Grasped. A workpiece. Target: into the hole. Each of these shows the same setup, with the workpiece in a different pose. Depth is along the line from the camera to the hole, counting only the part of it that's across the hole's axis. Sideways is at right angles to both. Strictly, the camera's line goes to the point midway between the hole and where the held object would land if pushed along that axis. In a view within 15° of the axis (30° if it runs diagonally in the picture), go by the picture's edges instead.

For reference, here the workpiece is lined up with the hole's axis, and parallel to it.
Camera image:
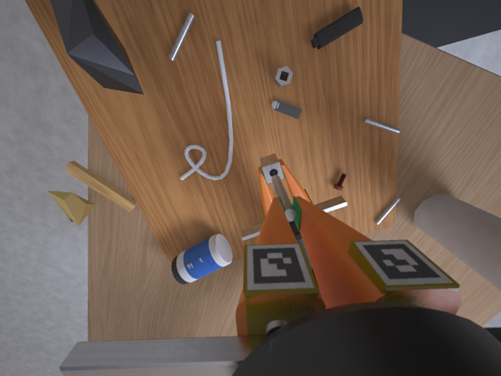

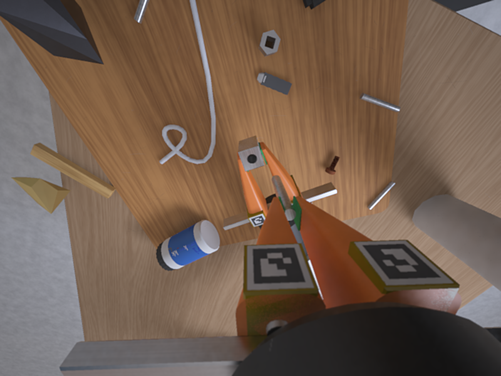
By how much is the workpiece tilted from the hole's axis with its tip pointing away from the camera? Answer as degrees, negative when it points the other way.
+5.7
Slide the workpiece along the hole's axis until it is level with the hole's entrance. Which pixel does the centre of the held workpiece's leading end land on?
[276, 179]

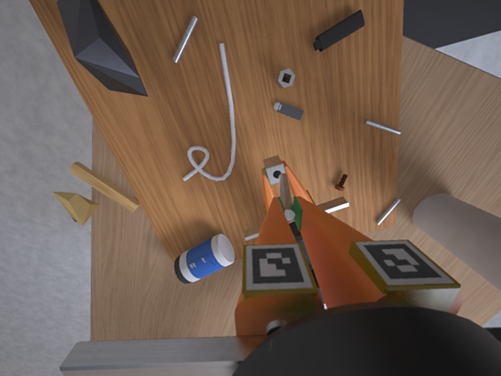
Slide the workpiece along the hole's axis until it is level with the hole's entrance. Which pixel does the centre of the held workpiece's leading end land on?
[280, 170]

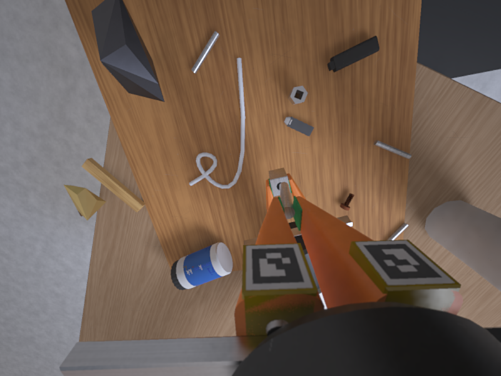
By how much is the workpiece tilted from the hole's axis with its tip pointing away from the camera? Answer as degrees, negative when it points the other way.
+4.8
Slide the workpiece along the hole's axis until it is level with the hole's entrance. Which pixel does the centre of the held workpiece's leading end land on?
[282, 180]

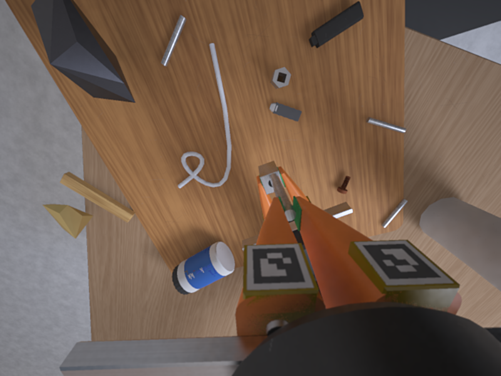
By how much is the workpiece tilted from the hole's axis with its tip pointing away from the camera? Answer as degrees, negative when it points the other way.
-2.6
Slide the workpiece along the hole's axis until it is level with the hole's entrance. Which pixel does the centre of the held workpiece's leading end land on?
[273, 176]

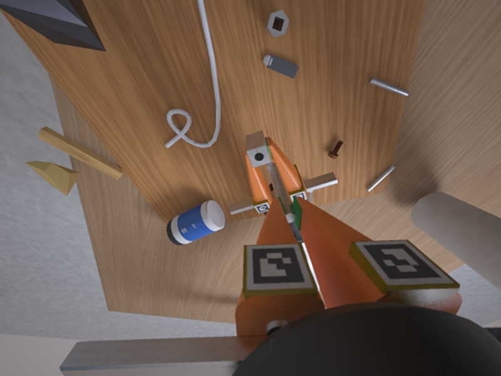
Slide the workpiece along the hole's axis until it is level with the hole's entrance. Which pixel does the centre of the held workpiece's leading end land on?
[270, 160]

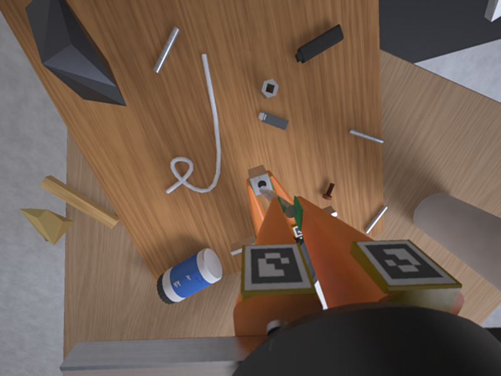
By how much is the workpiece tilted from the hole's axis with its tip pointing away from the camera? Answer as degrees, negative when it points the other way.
+4.7
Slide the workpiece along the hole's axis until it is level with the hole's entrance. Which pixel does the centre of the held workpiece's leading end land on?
[262, 186]

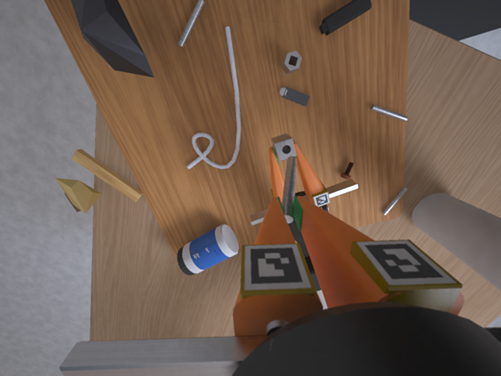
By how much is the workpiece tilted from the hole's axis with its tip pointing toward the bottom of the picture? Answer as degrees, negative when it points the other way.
-23.0
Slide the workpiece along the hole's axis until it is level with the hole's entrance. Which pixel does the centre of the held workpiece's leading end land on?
[285, 152]
